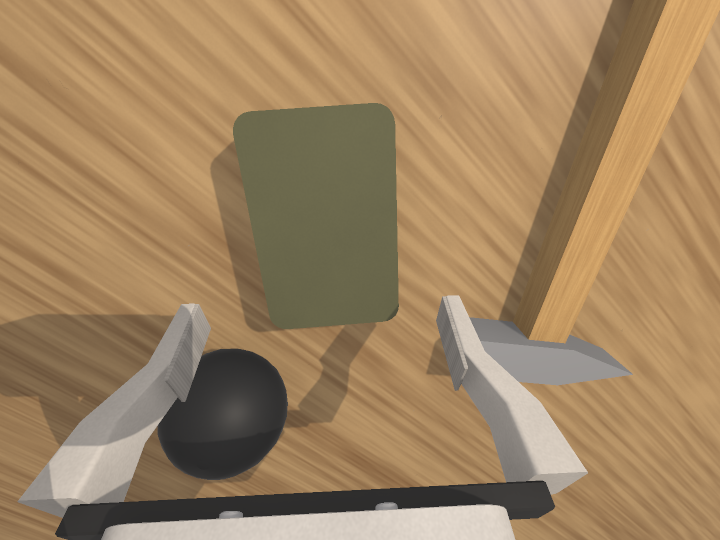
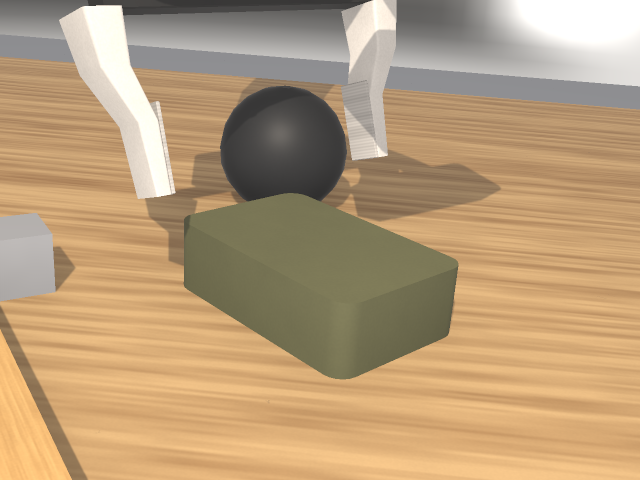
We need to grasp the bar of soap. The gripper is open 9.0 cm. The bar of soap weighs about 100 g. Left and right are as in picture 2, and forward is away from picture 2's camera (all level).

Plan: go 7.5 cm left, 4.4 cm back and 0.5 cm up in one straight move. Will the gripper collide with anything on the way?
No.
